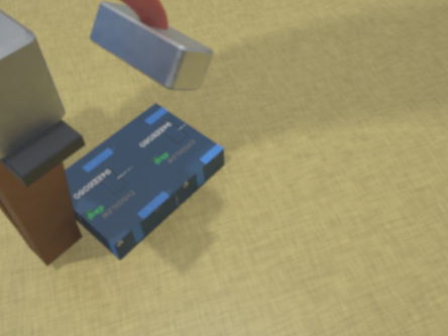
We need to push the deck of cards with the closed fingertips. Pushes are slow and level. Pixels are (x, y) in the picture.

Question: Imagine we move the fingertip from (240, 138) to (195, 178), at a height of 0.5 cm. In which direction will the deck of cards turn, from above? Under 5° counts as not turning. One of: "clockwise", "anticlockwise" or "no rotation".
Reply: clockwise
